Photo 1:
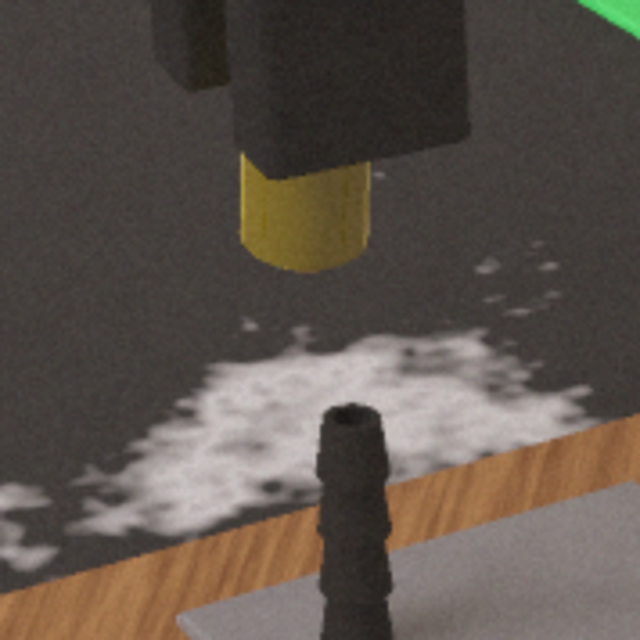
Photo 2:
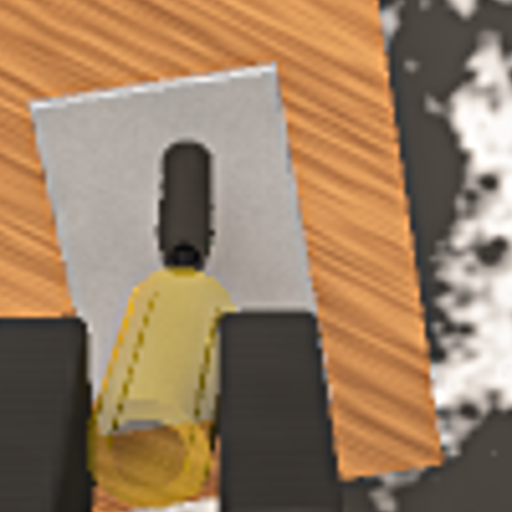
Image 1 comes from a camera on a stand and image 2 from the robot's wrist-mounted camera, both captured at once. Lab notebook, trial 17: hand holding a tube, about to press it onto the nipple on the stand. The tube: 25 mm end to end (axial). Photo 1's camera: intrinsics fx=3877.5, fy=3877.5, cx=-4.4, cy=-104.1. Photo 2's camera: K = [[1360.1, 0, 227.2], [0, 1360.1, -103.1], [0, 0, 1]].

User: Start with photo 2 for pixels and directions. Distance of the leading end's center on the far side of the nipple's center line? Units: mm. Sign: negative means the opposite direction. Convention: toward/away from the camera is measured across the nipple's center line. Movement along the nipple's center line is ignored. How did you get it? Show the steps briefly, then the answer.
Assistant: Photo 2: leading end at (182, 315), nipple at (184, 256)
Photo 1: leading end at (303, 238), nipple at (351, 417)
Let g be the gap along the axis, d the offset away from photo 2's camera, and s the offset to the right in photo 2
s ≈ 0.0 mm
In photo 2 it looks 6.9 mm out along the axis: 0.5 g + 0.86 d = 6.9
In photo 1 it looks 18.7 mm out along the axis: 0.89 g + 0.14 d + 0.44 s = 18.7
Solving: g = 21.7 mm, d = -4.6 mm
Answer: -4.6

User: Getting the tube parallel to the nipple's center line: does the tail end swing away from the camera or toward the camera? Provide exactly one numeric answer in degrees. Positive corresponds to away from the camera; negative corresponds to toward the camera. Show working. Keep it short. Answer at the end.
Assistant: Leading end at (182, 315)
20 mm back along its center line: (155, 420)
If it were straight, that would be at (179, 420)
The difference has a component of 2.5 px away from the camera
At about 8.05 px/mm, that's 2.5 / 8.05 = 0.3 mm
Its tail end leans asin(0.3 / 20) = 1° that way, so its leading end points toward the camera
Answer: -1

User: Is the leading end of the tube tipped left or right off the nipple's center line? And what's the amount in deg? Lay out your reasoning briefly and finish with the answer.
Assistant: Leading end at (182, 315)
20 mm back along its center line: (155, 420)
If it were straight, that would be at (179, 420)
The difference has a component of 23.5 px left
At about 9.34 px/mm, that's 23.5 / 9.34 = 2.5 mm
Its tail end leans asin(2.5 / 20) = 7° that way, so its leading end points right
Answer: right, 7°

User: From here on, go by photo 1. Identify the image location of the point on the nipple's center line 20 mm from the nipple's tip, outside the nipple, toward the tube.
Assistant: (347, 248)

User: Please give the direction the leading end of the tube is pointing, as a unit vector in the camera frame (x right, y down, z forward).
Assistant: [0.01, 0.89, 0.45]

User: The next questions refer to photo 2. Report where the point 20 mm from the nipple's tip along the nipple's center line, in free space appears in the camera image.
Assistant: (181, 340)

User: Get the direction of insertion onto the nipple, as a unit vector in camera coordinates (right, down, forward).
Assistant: [-0.01, -0.27, 0.96]

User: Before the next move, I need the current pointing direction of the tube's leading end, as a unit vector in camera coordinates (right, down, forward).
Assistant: [0.11, -0.27, 0.96]

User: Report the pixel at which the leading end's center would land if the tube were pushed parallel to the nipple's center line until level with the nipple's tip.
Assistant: (185, 225)

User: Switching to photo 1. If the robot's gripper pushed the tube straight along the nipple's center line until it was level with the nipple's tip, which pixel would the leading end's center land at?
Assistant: (308, 424)

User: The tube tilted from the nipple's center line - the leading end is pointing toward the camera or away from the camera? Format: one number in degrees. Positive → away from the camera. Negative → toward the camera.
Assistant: +7

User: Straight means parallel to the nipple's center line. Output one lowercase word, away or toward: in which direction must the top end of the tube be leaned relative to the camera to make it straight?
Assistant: away
